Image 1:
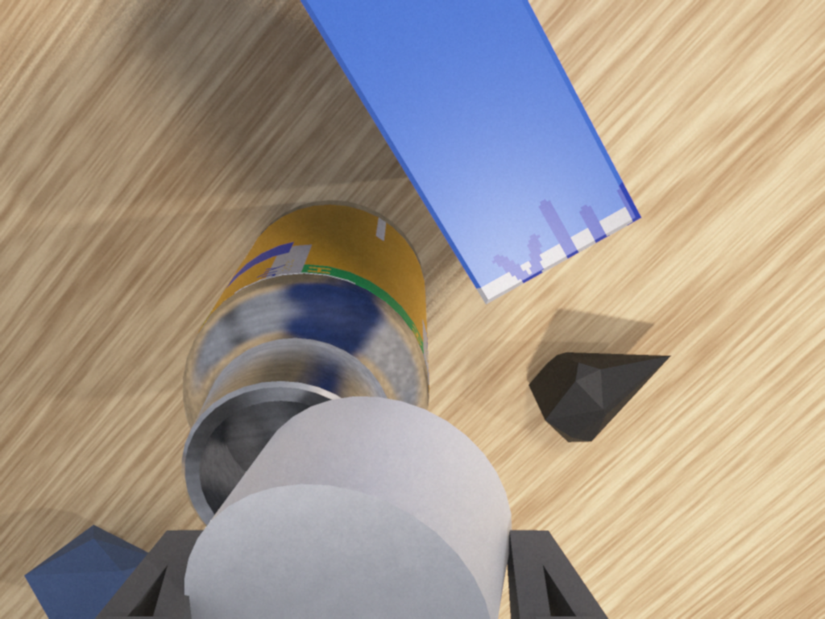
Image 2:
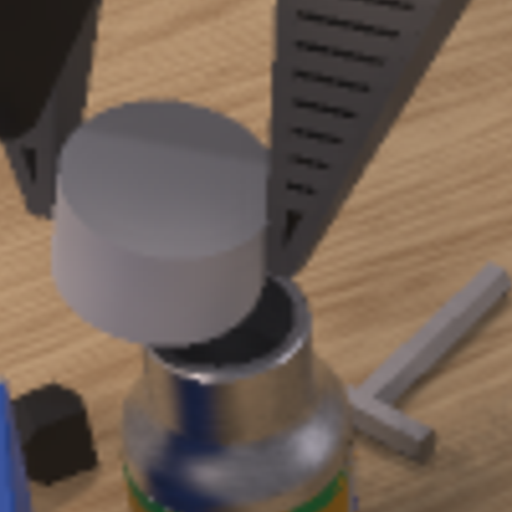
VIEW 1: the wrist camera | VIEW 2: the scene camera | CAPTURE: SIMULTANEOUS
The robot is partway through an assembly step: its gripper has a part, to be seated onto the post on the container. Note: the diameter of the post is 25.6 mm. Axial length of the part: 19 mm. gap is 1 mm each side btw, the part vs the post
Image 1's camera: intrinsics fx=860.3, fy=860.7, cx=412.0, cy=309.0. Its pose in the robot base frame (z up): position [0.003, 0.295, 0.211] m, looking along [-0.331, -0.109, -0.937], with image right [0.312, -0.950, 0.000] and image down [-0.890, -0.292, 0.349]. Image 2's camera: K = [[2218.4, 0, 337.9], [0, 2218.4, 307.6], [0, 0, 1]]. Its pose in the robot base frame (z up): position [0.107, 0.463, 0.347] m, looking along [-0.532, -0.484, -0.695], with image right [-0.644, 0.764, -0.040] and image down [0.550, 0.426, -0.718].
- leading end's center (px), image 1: (379, 515)
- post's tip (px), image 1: (285, 477)
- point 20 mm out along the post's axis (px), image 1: (257, 583)
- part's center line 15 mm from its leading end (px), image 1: (344, 597)
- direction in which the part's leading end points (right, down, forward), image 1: [0.20, -0.34, 0.92]
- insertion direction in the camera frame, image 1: [0.00, -0.35, 0.94]
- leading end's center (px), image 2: (157, 266)
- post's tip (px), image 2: (224, 316)
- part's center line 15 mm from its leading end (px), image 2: (167, 195)
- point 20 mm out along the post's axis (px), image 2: (213, 215)
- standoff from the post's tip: 4 mm
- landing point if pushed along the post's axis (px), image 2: (160, 287)
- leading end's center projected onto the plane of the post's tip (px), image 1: (380, 495)
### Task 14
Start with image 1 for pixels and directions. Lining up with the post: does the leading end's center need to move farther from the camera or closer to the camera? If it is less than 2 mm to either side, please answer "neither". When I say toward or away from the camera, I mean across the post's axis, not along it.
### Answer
neither
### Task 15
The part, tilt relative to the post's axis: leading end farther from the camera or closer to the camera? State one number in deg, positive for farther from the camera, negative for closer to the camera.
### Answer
-2.2
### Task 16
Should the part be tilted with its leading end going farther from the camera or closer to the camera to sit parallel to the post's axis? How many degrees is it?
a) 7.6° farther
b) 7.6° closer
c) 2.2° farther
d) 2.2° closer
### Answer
c
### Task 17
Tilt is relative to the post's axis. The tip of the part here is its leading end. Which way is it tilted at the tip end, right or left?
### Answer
right
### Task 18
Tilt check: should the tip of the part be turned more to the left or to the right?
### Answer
left
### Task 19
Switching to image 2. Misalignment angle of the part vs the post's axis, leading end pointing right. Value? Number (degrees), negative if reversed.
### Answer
-10.3
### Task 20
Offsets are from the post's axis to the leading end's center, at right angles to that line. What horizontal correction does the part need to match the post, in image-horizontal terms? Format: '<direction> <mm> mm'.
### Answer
right 9 mm
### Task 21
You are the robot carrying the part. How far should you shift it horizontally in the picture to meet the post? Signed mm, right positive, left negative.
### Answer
+9 mm
